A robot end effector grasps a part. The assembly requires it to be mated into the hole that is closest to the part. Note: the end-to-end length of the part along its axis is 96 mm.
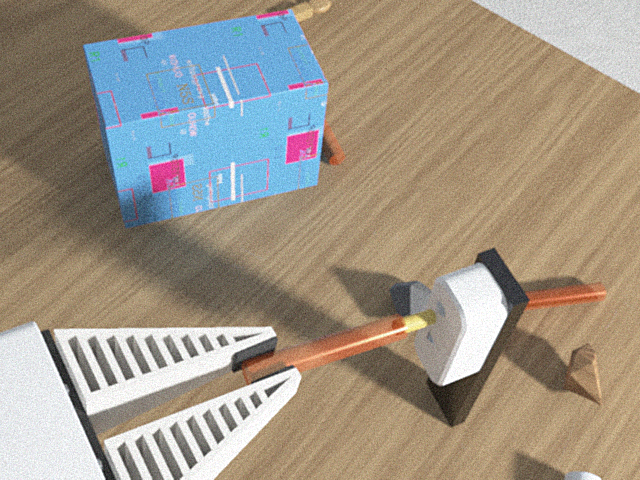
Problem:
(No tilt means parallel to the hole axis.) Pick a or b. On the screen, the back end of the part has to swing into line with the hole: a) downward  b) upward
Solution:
a

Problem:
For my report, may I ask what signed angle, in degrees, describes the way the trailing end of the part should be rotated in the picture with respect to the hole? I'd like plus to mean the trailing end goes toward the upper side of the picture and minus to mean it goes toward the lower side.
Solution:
-3°

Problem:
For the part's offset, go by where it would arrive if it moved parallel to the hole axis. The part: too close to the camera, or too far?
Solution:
Too far

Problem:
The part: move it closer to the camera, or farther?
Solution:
Closer

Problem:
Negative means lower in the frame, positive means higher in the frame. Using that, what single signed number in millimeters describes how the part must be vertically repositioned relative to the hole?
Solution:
+1.9 mm

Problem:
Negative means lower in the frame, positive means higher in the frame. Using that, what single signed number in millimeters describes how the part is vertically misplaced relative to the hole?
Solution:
-1.9 mm

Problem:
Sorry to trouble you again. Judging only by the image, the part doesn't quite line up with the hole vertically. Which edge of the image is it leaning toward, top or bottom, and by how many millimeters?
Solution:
Bottom, 1.9 mm

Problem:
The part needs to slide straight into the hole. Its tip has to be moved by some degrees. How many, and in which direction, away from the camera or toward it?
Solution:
5 degrees, toward the camera.

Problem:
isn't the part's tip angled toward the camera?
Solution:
no
